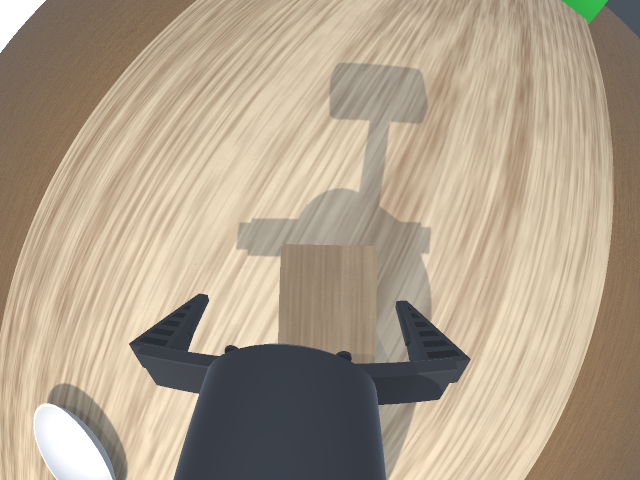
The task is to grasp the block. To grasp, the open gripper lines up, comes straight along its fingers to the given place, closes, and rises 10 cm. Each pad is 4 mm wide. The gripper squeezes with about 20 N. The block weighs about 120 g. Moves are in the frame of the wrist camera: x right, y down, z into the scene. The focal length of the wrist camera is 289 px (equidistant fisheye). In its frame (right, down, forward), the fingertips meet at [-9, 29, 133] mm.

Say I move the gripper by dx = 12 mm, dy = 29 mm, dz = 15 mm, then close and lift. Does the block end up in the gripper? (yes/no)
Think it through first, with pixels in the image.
Open fingertips: [242, 343] and [407, 346]
Their height above the table: 54 mm
Way in: clear.
The fingers overlap it by 6 mm from their tips.
Width at the pads: 51 mm
Once gripped, the pads press on it head-on.
Weight: about 120 g
Center of mass: [326, 306]
The pads can hold that.
Answer: yes

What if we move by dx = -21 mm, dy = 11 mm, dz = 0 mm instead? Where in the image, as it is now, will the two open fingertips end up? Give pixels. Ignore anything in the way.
[173, 315] and [350, 326]

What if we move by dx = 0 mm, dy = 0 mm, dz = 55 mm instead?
[238, 281] and [374, 285]

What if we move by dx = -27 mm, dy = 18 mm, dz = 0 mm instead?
[165, 327] and [338, 340]
